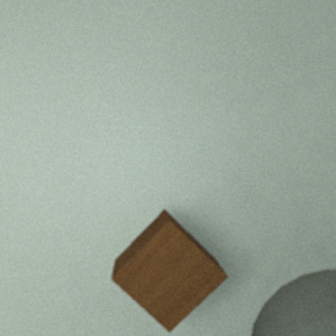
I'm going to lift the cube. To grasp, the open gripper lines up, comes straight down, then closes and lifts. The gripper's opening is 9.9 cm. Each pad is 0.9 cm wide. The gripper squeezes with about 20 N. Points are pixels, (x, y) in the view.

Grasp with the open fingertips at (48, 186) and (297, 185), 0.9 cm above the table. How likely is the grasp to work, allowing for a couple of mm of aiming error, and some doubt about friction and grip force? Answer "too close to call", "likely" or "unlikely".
unlikely
